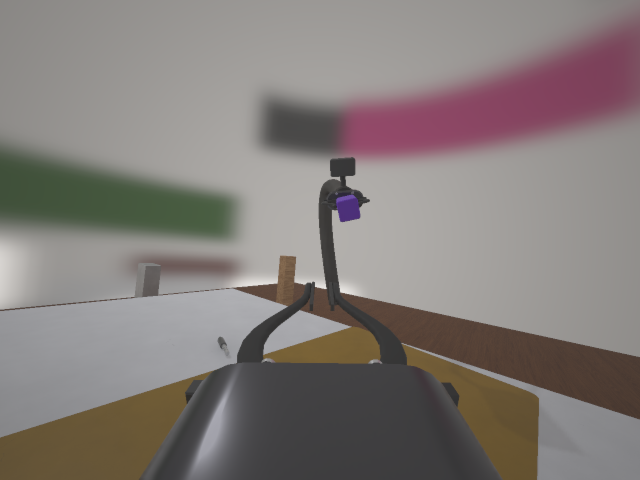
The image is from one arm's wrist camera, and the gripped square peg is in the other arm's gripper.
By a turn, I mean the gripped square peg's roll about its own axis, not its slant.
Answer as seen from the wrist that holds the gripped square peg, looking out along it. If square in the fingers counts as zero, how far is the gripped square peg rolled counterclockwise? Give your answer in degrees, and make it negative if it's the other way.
-9
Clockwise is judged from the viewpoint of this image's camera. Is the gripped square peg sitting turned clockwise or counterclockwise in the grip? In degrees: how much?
counterclockwise, 9 degrees
